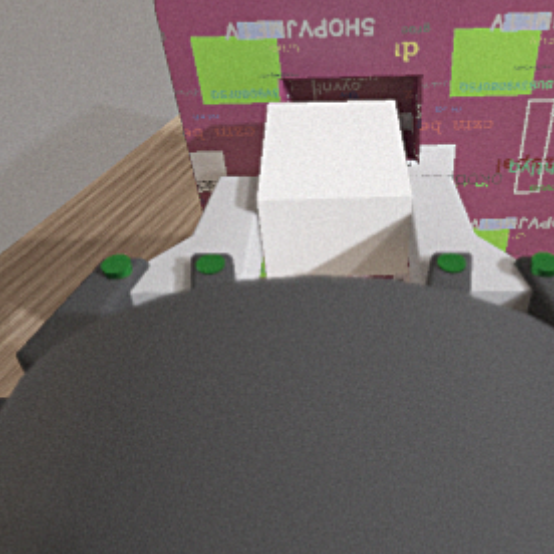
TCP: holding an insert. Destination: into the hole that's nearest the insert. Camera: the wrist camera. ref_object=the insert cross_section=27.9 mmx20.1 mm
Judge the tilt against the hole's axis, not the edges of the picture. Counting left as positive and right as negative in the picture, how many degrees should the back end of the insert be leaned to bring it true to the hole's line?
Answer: 2°
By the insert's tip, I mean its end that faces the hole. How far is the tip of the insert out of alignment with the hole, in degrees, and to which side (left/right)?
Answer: 2 degrees, left
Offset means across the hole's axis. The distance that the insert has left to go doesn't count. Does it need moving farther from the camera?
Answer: Yes.
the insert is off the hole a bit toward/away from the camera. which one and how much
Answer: toward, 1.3 mm
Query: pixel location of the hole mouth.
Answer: [352, 124]
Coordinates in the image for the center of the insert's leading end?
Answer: [332, 140]
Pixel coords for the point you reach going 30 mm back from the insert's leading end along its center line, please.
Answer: [335, 225]
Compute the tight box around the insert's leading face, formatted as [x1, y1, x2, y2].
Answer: [268, 100, 394, 176]
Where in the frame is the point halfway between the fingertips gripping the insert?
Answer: [335, 199]
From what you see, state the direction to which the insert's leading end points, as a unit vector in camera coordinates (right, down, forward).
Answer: [-0.05, -0.63, 0.78]
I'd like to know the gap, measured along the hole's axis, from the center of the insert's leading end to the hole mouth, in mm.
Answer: 9.2 mm
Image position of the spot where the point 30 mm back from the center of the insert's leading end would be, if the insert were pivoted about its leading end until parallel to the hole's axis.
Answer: [329, 224]
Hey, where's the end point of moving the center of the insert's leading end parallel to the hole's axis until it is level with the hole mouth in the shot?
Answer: [333, 119]
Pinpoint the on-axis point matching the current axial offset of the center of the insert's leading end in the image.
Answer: [352, 145]
